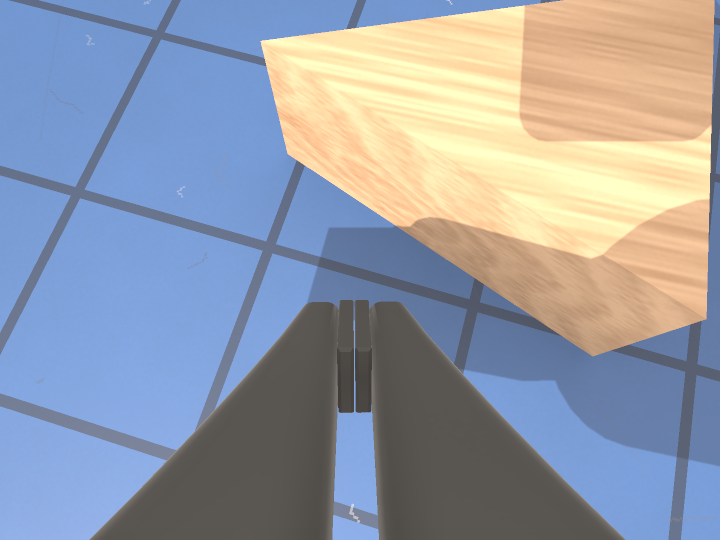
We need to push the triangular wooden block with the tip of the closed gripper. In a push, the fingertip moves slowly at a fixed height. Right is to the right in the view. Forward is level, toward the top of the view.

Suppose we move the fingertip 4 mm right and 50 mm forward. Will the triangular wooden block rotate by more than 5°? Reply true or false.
true

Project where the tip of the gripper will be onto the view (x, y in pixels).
(372, 86)

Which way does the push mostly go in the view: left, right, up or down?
up

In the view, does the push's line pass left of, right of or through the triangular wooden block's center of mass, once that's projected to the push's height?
Left of it
